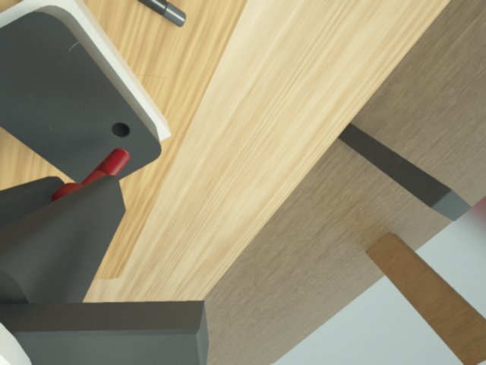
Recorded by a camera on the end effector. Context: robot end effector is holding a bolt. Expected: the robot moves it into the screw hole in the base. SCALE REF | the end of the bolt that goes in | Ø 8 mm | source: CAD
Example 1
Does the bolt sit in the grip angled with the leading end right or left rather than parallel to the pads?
Right
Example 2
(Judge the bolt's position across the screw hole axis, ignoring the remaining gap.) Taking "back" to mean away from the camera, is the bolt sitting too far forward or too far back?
too far forward
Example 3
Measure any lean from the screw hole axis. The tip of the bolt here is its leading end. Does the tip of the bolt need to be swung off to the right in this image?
No.
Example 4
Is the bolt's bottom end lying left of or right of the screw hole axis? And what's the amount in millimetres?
0.4 mm right
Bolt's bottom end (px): [121, 154]
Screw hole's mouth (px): [120, 130]
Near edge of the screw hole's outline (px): [120, 123]
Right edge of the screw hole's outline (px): [129, 131]
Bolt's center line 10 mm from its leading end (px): [110, 167]
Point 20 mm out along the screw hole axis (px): [121, 149]
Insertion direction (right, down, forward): [-0.36, -0.62, 0.70]
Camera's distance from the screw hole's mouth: 14.9 cm
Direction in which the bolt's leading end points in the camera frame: [0.13, -0.64, 0.76]
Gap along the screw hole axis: 26.8 mm
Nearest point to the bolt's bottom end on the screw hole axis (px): [121, 157]
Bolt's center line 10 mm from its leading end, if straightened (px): [122, 166]
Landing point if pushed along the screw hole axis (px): [121, 128]
